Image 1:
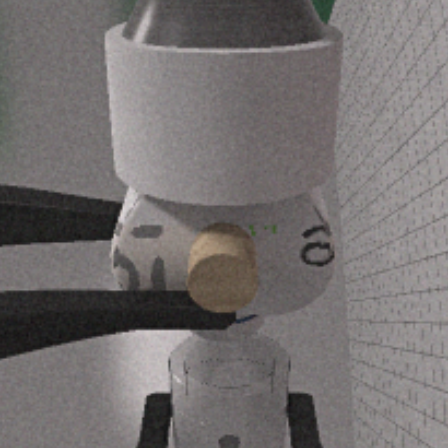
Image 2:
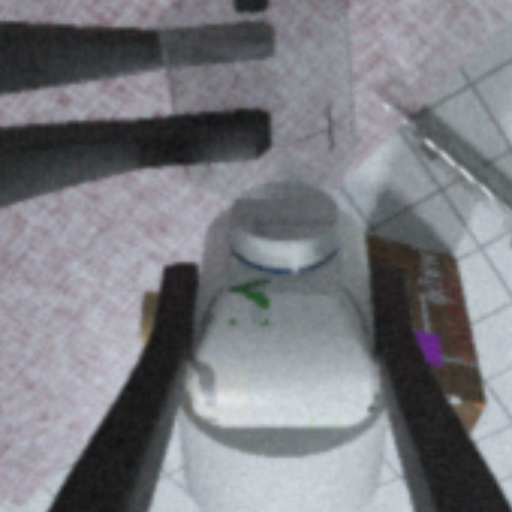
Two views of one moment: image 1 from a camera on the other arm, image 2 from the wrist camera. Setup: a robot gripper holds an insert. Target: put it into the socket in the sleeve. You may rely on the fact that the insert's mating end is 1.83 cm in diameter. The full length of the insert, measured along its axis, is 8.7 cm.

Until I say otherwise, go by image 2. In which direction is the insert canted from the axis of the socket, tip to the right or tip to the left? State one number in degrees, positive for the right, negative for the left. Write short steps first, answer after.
Tip at (284, 210)
50 mm back along its center line: (282, 425)
If it were straight, that would be at (310, 426)
The difference has a component of 27.5 px to the left
At about 5.14 px/mm, that's 27.5 / 5.14 = 5.4 mm
Its back end leans asin(5.4 / 50) = 6° that way, so its tip points to the right
Answer: +6

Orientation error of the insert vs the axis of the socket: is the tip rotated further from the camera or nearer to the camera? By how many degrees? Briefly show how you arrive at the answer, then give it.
Tip at (284, 210)
50 mm back along its center line: (282, 425)
If it were straight, that would be at (310, 426)
The difference has a component of 2.3 px further from the camera
At about 3.71 px/mm, that's 2.3 / 3.71 = 0.6 mm
Its back end leans asin(0.6 / 50) = 1° that way, so its tip points nearer to the camera
Answer: 1° nearer

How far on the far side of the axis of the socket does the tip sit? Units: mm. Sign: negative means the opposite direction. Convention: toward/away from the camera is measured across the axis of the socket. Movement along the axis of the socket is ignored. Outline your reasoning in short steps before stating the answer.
Image 2: tip at (284, 210), socket at (269, 153)
Image 1: tip at (223, 317), socket at (229, 359)
Let g be the gap along the axis, d the offset away from image 2's camera, and s the offset to the right in image 2
s ≈ 1.3 mm
In image 2 it looks 9.3 mm out along the axis: 0.87 g - 0.49 d = 9.3
In image 1 it looks -1.2 mm across the axis (right is positive): 1.0 d + 0.08 s = -1.2
Solving: g = 10.0 mm, d = -1.3 mm
Answer: -1.3
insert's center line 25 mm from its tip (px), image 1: (223, 213)
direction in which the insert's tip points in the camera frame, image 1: [0.00, 0.74, 0.67]
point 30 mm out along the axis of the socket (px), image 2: (288, 303)
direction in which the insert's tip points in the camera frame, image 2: [0.02, -0.80, -0.60]
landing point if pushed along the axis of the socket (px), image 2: (278, 156)
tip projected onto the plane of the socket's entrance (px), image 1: (224, 355)

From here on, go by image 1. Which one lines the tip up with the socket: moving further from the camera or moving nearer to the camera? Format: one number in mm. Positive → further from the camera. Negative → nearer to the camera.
-1.4

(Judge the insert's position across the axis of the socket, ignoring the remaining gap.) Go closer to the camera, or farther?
Closer.
